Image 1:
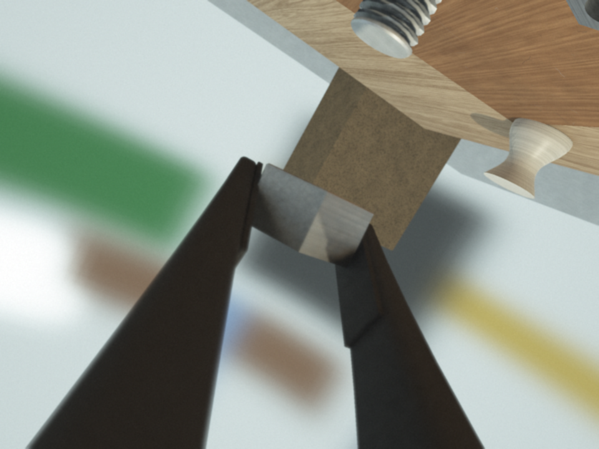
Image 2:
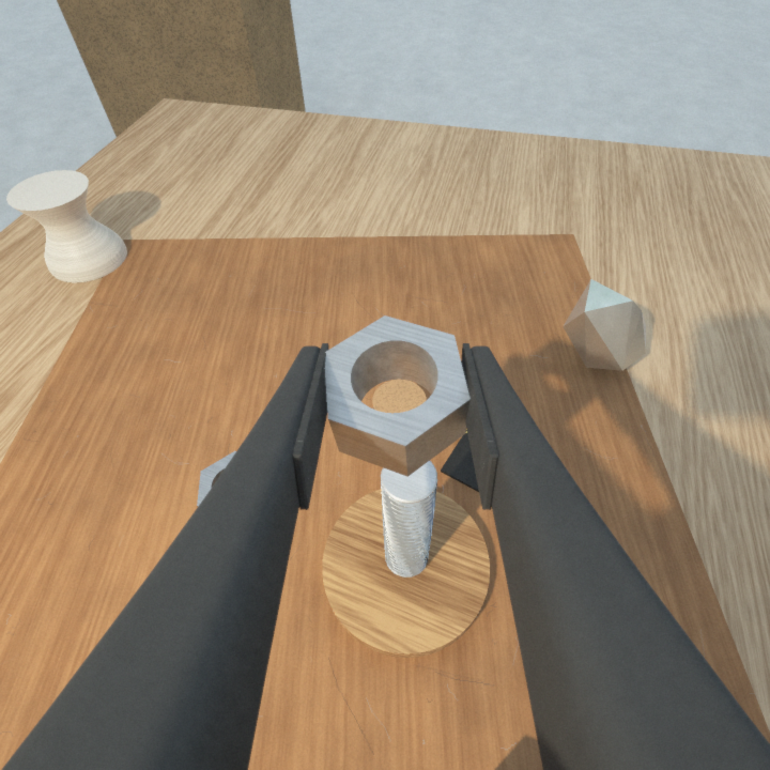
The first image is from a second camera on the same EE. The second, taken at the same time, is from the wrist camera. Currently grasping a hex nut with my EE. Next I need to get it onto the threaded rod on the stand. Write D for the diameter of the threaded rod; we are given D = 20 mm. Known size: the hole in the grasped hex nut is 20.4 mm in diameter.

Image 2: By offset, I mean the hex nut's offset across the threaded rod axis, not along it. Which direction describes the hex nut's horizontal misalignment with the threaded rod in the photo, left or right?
Left
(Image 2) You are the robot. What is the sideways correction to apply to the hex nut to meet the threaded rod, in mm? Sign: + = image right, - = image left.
+3.6 mm
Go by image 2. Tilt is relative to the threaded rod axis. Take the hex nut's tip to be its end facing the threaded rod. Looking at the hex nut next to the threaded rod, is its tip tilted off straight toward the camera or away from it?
Its tip is tilted off away from the camera.
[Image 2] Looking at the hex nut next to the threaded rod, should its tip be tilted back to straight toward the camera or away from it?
Its tip should be tilted back toward the camera.
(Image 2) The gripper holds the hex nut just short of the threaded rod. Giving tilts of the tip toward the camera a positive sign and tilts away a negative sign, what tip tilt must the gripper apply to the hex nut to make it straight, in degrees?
+6°
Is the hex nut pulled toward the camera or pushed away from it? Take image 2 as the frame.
pulled
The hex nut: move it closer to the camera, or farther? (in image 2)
Farther
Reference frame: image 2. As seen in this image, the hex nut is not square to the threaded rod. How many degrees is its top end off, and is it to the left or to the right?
2 degrees, to the left
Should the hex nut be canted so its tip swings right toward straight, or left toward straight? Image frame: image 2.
Left
